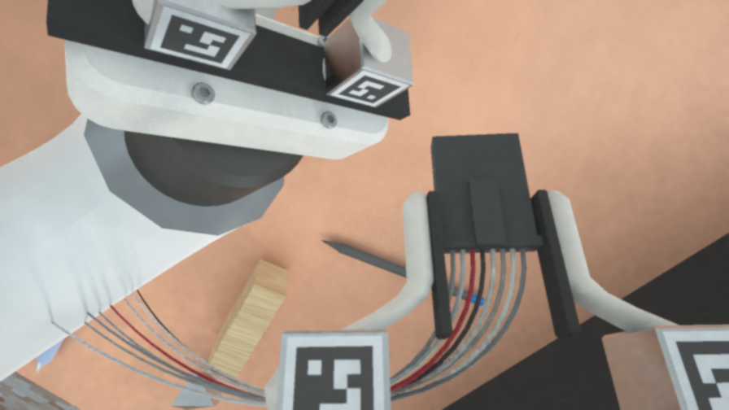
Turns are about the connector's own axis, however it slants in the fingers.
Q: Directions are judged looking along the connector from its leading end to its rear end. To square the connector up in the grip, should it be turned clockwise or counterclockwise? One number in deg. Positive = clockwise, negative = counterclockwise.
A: -4
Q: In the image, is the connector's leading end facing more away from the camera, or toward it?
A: away
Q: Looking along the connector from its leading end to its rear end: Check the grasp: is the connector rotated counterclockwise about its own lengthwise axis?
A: no
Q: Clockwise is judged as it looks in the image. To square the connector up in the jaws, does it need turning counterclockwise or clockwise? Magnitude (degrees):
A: 4° clockwise
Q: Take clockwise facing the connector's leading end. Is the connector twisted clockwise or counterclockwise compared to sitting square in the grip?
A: clockwise
